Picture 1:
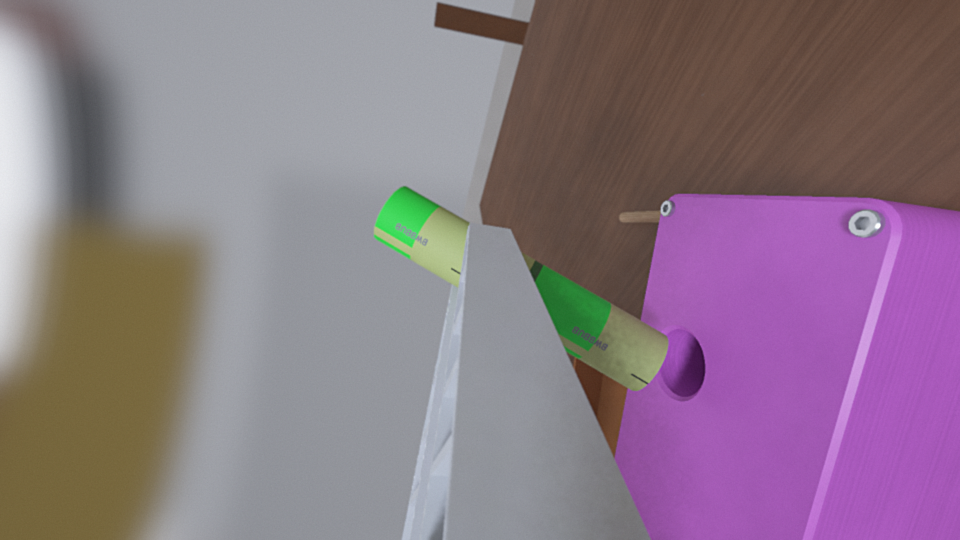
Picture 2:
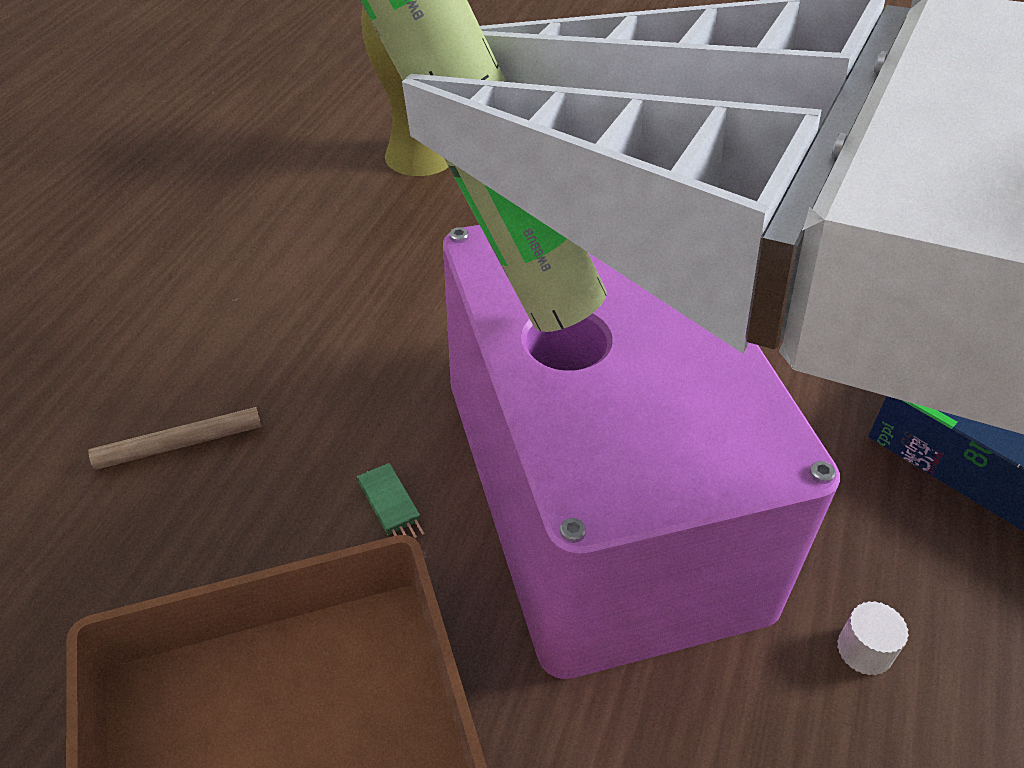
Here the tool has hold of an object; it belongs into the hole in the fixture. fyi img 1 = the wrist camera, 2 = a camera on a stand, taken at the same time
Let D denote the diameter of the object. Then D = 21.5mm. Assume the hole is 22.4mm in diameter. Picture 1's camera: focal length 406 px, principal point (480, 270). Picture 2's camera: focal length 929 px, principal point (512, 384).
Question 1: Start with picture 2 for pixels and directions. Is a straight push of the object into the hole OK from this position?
No. Swing the object's back end 28 deg to the right and 15 deg toward the viewer, pivoting on its tip. Then push it straight in.
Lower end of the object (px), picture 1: (647, 362)
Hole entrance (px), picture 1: (676, 362)
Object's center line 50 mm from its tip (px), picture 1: (516, 285)
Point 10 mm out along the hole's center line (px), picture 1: (650, 361)
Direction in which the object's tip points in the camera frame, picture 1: [0.86, 0.50, -0.08]
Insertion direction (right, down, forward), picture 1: [0.97, 0.07, 0.23]
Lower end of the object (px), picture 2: (569, 307)
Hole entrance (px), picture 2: (566, 337)
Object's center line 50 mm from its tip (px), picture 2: (484, 138)
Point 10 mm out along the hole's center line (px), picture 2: (568, 310)
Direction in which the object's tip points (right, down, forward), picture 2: [0.44, 0.78, 0.44]
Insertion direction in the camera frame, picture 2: [-0.01, 0.68, 0.73]
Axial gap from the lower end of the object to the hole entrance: 11.1 mm
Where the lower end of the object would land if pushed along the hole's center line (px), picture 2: (567, 337)
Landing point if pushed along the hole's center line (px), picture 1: (676, 362)
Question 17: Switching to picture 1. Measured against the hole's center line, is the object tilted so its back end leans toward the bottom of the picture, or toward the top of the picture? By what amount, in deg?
Up, 29 deg
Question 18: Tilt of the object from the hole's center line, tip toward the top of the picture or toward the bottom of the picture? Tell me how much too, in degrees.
Down, 29 deg
